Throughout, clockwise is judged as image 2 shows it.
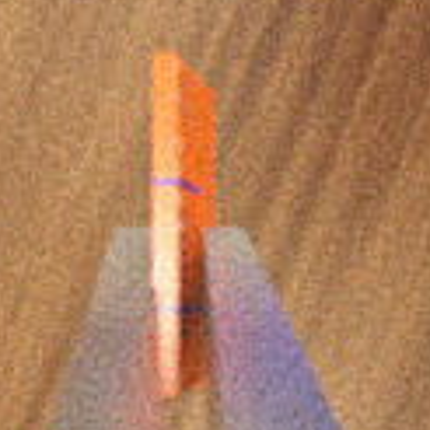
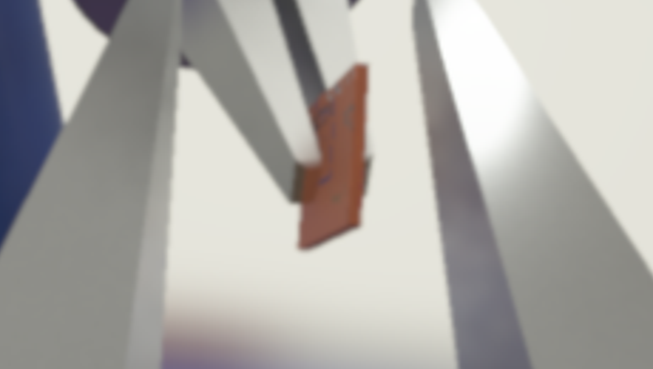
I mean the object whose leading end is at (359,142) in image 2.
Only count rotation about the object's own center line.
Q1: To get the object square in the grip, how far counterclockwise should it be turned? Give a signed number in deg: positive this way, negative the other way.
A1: 12
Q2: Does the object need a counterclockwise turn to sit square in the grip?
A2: yes
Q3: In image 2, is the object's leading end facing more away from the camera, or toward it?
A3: toward
